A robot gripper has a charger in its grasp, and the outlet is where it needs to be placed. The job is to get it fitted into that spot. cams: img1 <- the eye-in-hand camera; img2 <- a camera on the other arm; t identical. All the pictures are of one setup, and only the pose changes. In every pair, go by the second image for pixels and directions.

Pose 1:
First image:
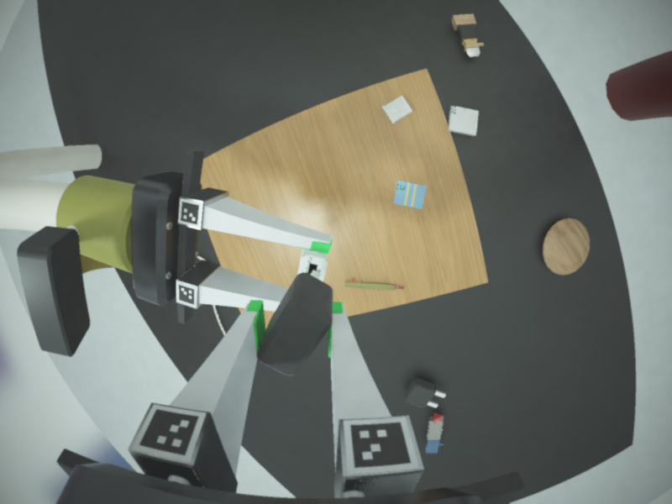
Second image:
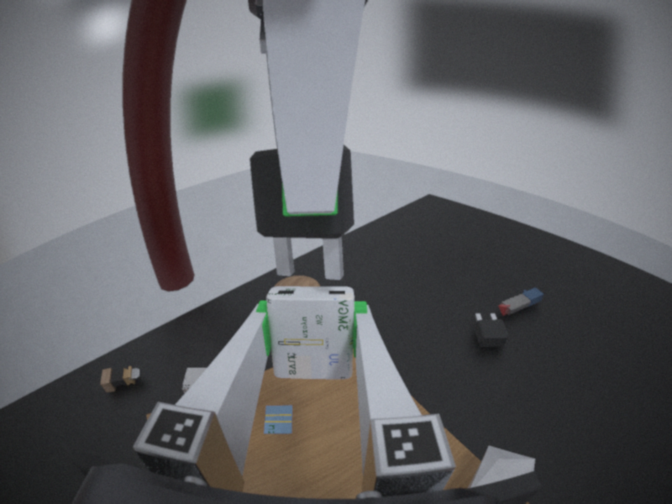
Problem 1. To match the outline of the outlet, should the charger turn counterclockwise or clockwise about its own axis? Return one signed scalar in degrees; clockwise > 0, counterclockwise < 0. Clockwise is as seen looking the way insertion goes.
-19
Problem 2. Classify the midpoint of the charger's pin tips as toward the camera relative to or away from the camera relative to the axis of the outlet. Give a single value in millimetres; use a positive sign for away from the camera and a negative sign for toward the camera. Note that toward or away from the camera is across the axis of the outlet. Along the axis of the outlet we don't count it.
-3
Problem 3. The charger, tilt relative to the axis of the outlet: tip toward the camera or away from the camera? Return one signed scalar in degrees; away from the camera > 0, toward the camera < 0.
3
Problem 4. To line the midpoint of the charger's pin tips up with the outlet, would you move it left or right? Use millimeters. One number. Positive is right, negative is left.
1
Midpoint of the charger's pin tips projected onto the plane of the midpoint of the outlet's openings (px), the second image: [310, 294]
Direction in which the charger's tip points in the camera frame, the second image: [0.06, 0.96, 0.29]

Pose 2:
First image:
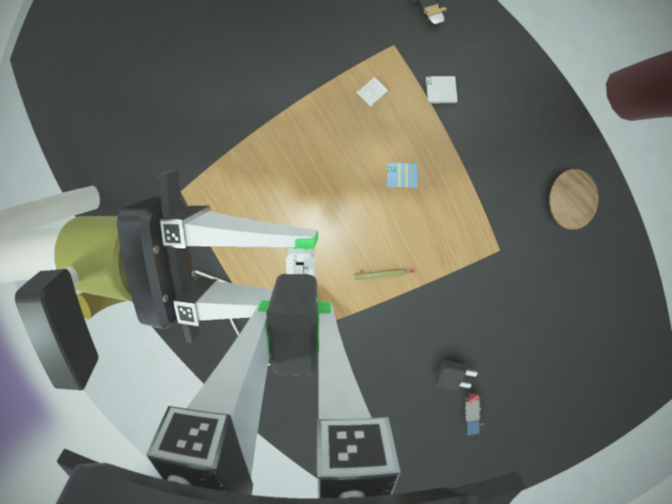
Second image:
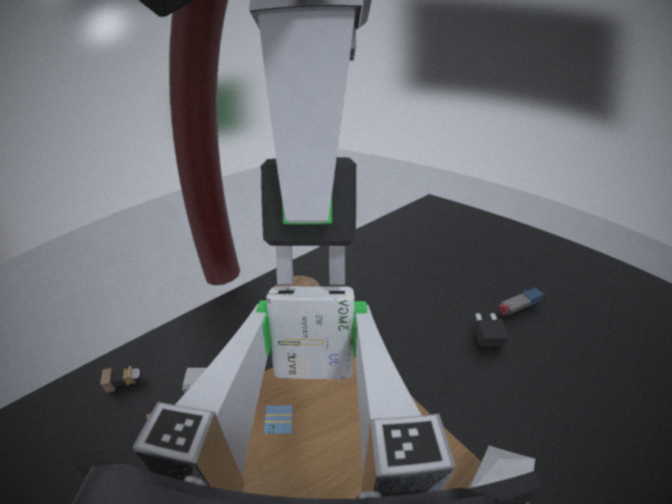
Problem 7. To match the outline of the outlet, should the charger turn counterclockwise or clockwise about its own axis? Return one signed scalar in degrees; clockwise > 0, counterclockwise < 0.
0
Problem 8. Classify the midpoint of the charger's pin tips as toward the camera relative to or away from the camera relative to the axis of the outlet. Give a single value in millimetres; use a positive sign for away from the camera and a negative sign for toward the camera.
0
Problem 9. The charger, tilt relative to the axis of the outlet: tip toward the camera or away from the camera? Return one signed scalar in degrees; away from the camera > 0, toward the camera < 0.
0
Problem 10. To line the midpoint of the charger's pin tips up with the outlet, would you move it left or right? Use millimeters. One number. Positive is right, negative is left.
0
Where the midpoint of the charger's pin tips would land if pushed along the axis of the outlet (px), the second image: [311, 292]
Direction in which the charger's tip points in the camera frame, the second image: [0.00, 0.97, 0.24]
